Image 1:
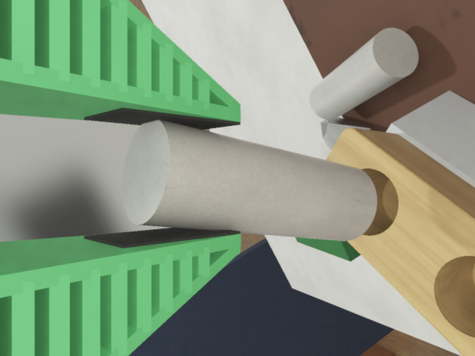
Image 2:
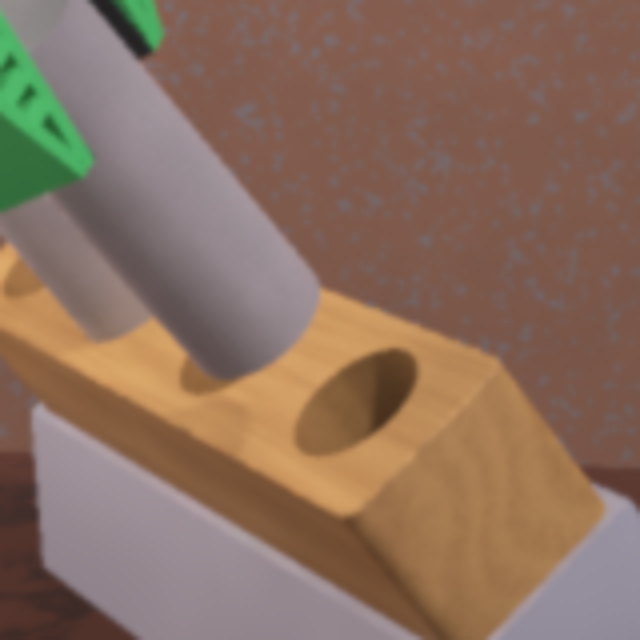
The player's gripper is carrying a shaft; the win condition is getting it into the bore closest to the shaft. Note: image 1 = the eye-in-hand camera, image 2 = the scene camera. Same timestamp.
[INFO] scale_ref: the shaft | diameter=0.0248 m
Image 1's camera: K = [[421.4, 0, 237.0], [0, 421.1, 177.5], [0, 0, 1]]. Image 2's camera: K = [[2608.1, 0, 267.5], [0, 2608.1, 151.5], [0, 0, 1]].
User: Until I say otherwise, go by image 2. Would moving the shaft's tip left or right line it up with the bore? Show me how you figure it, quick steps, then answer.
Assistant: Tip at (256, 320), bore at (355, 402)
Gap along the axis ≈ 22.0 mm
Pushed straight in, it lands at (328, 412)
Its miss has a component of 26.9 px left
Scale that way ≈ 5.91 px/mm
Offset = 26.9 / 5.91 = 4.6 mm
So: right
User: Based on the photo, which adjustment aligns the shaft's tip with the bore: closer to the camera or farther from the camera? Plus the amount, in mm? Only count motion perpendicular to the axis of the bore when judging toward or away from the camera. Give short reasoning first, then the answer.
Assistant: Image 2: tip at (256, 320), bore at (355, 402)
Image 1: tip at (344, 203), bore at (366, 202)
Let g be the gap along the axis, d the offset away from image 2's camera, and s the offset to the right in image 2
s ≈ -4.6 mm
In image 2 it looks 20.7 mm out along the axis: 0.88 g + 0.48 d = 20.7
In image 1 it looks -0.1 mm across the axis (down is positive): 0.82 d + 0.57 s = -0.1
Solving: g = 21.8 mm, d = 3.1 mm
So: 3.1 mm closer
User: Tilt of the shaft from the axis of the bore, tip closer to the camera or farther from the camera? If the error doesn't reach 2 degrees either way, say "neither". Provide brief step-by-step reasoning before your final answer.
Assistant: If it were straight, the shaft would be seen about 64° from end-on
It's seen about 55° from end-on
Its tail end leans 64 - 55 = 9° closer to the camera, so its tip points farther from the camera
So: farther
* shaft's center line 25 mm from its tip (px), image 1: (290, 194)
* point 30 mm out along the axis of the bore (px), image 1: (316, 205)
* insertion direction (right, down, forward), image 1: [0.75, 0.00, 0.66]
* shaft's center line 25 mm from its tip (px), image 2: (173, 224)
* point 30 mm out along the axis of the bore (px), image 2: (255, 275)
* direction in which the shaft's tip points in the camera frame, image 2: [0.53, 0.66, 0.53]
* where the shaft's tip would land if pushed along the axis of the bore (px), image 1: (380, 200)
